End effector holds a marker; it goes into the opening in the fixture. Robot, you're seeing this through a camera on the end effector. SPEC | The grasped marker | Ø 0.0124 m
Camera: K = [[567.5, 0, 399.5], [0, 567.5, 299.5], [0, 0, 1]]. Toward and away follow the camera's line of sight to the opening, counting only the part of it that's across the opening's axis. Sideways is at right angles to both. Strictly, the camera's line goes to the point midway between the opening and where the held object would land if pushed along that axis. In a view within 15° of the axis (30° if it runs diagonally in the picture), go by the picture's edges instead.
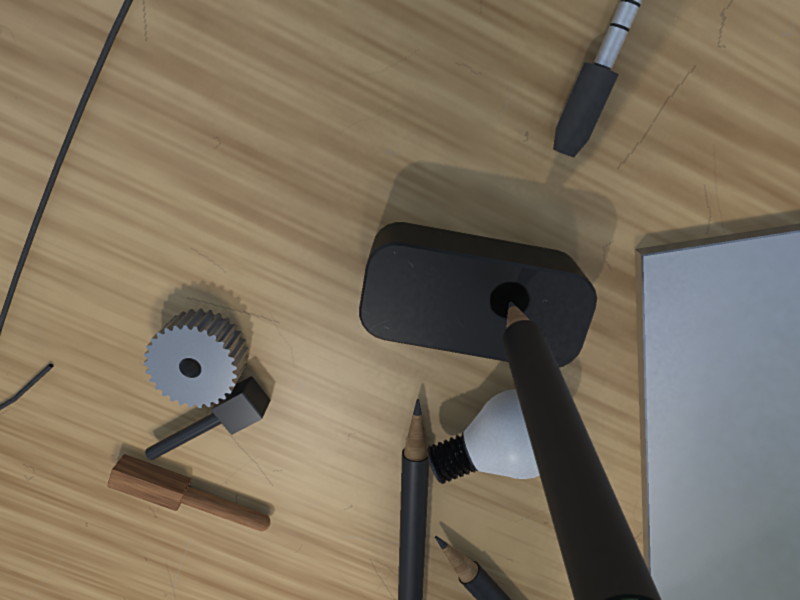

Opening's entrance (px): (509, 301)
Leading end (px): (510, 303)
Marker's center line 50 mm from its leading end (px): (536, 376)
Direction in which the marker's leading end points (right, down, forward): [0.04, -0.38, 0.92]
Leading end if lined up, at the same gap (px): (510, 303)
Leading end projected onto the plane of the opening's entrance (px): (509, 301)
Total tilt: 0°
